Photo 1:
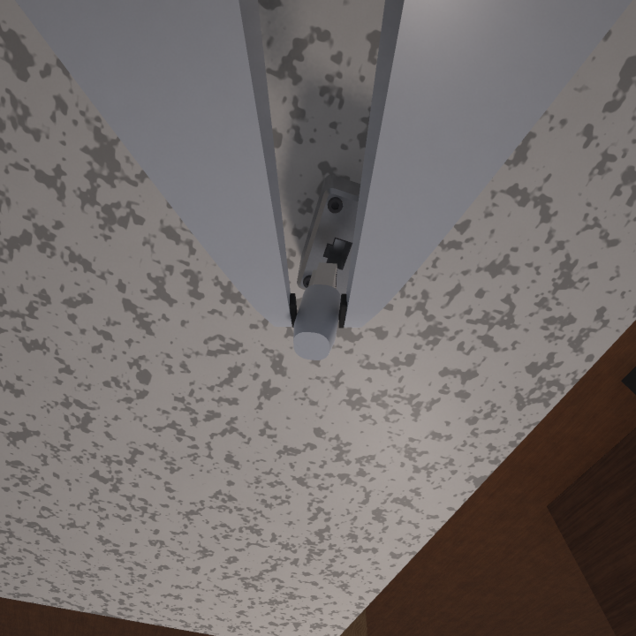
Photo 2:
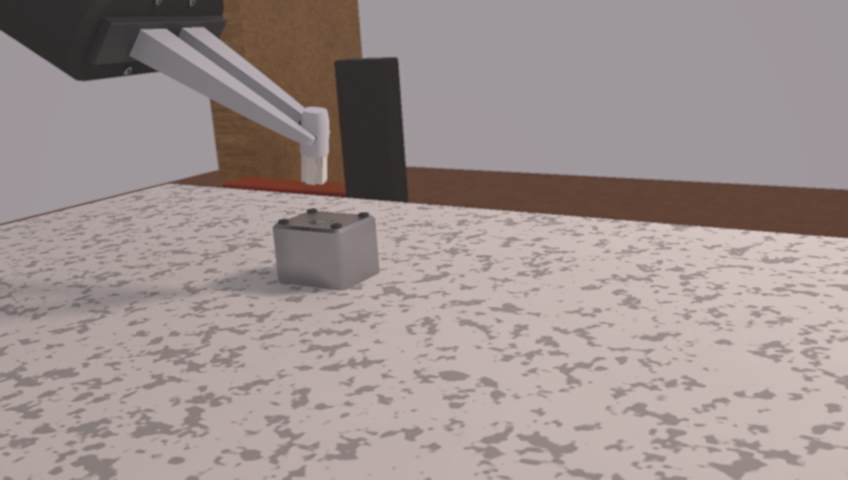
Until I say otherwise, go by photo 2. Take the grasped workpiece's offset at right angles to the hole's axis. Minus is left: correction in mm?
1.6 mm

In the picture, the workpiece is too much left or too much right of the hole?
Too much left

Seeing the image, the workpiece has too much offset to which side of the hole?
The left

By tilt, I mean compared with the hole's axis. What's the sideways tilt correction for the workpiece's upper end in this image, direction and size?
Left, 6°

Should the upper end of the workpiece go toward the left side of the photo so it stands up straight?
Yes

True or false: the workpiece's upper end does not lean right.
false

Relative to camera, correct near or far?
Far

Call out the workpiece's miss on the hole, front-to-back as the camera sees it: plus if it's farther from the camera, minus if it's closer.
-4.4 mm

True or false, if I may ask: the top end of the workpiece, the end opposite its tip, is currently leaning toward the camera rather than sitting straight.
True

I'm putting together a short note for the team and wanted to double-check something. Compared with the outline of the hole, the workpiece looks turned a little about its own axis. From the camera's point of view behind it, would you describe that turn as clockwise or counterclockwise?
Counterclockwise
